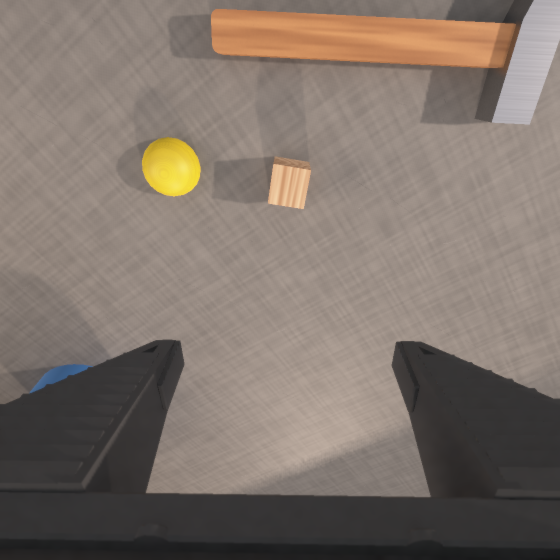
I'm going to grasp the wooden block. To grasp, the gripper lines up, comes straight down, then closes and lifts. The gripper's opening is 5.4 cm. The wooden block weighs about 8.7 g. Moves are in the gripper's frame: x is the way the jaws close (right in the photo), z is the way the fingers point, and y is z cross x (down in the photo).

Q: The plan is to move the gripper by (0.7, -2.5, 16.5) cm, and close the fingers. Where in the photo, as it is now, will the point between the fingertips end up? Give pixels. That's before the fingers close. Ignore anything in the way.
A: (299, 145)

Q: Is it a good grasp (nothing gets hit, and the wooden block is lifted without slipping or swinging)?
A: No

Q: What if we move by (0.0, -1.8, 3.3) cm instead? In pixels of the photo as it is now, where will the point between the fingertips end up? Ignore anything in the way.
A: (287, 235)

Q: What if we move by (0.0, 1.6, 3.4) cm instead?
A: (287, 322)
